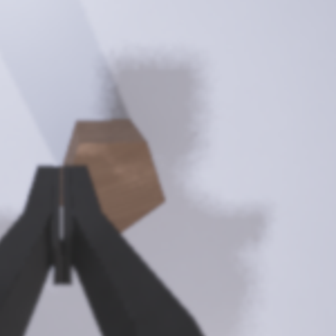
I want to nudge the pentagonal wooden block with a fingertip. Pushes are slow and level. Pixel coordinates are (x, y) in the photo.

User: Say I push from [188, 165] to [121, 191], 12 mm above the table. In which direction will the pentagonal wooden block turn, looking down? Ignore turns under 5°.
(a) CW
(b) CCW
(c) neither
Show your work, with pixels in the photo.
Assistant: In the photo, it goes mostly left.
The center of mass is at [108, 170]. Projected to the push's height, it's at [106, 163].
The push's line passes below the center of mass.
Pushing left, below the center of mass, turns it clockwise.
Answer: a
